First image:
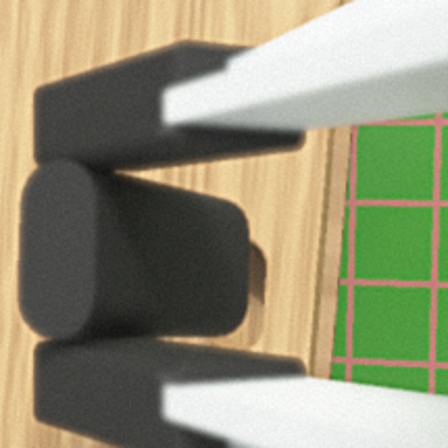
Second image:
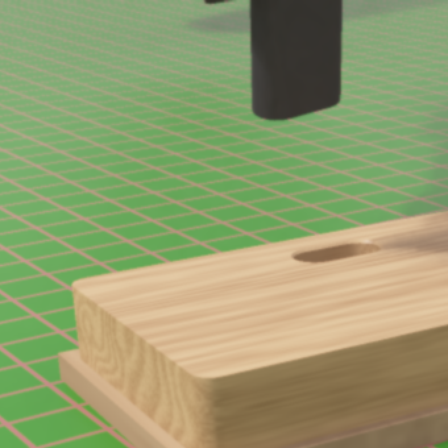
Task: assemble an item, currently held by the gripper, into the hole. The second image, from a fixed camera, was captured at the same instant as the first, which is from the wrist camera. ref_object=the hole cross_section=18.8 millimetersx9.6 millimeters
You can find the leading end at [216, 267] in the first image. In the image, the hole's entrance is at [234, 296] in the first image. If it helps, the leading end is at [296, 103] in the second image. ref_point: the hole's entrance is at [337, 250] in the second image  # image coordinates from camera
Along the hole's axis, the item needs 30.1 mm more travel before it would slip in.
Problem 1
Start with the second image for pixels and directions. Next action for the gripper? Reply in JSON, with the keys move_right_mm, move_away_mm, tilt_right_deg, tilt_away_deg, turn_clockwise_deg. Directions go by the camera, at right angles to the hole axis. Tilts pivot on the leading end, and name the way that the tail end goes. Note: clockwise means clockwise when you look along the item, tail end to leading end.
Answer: {"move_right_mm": 6.6, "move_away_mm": 1.3, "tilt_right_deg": -3, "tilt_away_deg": 15, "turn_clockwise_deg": 5}

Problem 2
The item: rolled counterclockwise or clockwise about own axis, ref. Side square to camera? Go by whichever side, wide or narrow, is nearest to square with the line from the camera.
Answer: counterclockwise

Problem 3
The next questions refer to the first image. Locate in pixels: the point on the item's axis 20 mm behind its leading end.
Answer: [145, 259]

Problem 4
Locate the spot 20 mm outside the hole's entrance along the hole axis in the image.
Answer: [212, 307]

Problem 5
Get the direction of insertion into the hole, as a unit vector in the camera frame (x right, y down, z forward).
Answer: [0.30, -0.04, 0.95]

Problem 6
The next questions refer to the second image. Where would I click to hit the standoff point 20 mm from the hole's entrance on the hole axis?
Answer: [333, 153]

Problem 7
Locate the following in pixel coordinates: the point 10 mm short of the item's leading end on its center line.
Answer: [296, 55]

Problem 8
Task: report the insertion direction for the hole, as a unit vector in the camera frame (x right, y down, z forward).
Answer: [0.02, 0.93, 0.37]

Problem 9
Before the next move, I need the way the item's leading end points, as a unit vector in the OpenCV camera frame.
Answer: [-0.05, 0.80, 0.60]

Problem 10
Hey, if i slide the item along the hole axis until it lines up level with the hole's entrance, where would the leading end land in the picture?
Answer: [304, 254]

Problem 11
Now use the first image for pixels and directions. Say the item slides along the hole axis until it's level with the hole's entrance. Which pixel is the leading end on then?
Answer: [249, 257]
